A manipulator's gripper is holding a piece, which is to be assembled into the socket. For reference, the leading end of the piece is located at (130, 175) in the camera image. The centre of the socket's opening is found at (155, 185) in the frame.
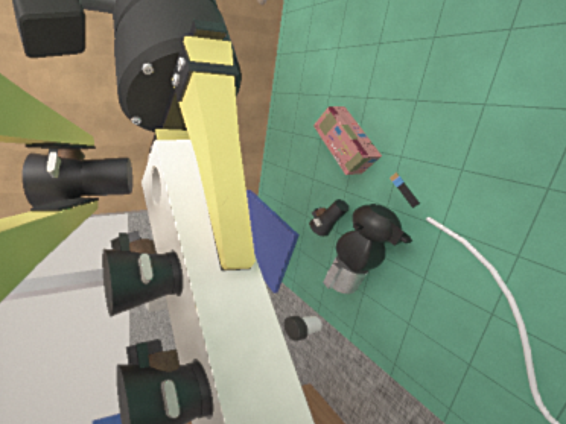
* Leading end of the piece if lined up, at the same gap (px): (130, 187)
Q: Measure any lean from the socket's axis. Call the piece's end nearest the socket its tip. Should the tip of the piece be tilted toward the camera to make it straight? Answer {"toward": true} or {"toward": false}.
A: {"toward": false}
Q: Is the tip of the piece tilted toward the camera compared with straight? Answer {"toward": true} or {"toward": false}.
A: {"toward": true}
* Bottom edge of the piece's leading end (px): (131, 193)
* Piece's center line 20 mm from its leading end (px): (81, 178)
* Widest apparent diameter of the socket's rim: 37 px
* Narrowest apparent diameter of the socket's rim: 10 px
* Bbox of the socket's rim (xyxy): [150, 167, 160, 204]
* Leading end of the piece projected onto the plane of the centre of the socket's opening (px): (155, 174)
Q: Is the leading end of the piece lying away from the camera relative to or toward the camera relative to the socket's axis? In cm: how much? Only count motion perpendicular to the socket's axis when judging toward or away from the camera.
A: Unclear from this view: probably between 0.40 cm toward and 0.60 cm away. I'd look again from closer, or from another side.
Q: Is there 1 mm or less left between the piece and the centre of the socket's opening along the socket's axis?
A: No
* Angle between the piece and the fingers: 80 deg
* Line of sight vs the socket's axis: 74 deg
